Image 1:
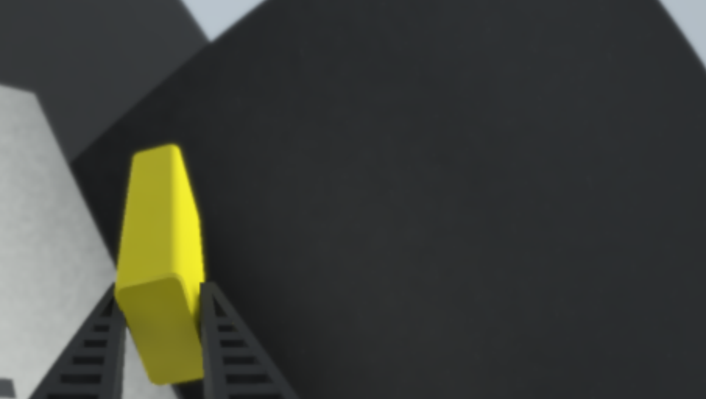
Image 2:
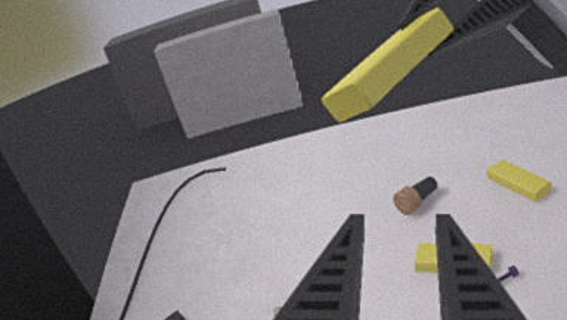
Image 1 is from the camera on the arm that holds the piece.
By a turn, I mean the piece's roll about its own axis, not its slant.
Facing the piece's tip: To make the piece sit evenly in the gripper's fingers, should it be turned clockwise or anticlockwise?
anticlockwise

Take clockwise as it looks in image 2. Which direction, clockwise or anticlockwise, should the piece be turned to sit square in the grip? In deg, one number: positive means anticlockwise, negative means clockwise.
15

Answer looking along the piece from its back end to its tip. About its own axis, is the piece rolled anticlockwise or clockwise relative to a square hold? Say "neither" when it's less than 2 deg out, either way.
anticlockwise
